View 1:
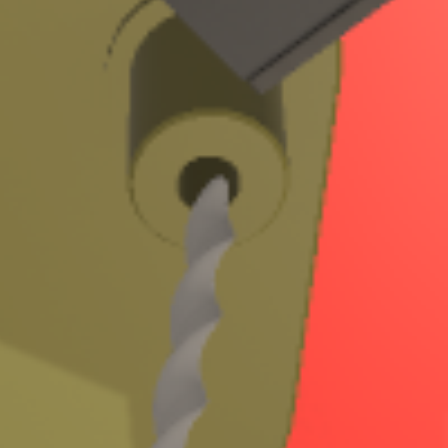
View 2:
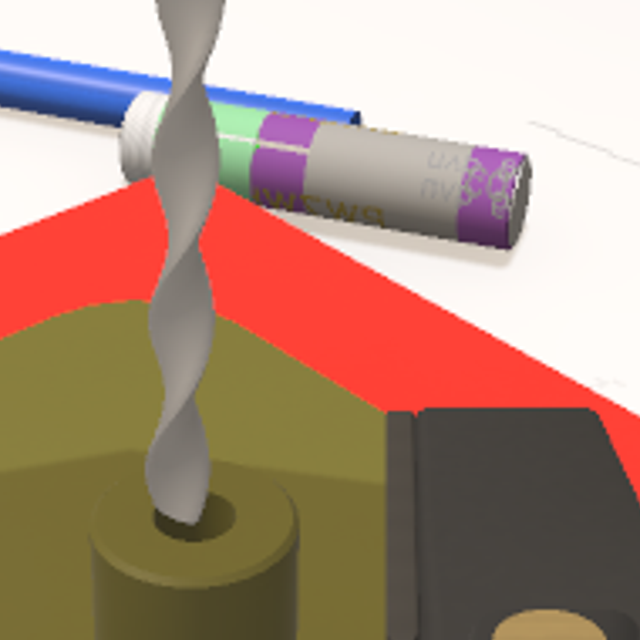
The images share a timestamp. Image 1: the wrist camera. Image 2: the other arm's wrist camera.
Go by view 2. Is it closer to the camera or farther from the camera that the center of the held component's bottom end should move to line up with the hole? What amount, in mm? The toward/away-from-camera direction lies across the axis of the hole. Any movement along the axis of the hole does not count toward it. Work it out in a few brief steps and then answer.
View 2: leading end at [176, 510], hole at [194, 516]
View 1: leading end at [217, 196], hole at [208, 184]
Let g be the gap along the axis, d the offset away from view 2's camera, and s the offset to the right in view 2
s ≈ -1.1 mm
In view 2 it looks 0.4 mm out along the axis: 0.8 g + 0.6 d = 0.4
In view 1 it looks 0.7 mm across the axis (right is positive): -0.72 d - 0.69 s = 0.7
Solving: g = 0.4 mm, d = 0.1 mm
Answer: Closer, 0.1 mm
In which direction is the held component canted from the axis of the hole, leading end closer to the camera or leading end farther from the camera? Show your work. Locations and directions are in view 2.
If it were straight, the held component would be seen about 53° from end-on
It's seen about 61° from end-on
Its tail end leans 61 - 53 = 8° farther from the camera, so its leading end points closer to the camera
Answer: Closer
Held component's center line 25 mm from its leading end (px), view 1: [180, 401]
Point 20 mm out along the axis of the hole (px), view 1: [213, 328]
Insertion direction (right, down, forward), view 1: [0.05, -0.70, 0.71]
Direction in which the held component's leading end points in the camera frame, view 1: [0.17, -0.75, 0.64]
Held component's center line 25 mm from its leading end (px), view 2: [186, 119]
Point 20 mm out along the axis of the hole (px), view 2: [191, 230]
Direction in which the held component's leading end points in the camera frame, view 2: [-0.06, 0.92, 0.39]
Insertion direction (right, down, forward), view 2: [-0.04, 0.85, 0.52]
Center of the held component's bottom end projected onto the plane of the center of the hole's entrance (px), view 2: [176, 514]
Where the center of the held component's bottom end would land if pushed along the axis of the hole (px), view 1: [217, 193]
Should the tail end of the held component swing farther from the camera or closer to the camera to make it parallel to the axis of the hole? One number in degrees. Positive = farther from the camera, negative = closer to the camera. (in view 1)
-4
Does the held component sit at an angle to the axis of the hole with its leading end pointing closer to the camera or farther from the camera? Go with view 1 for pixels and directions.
Closer
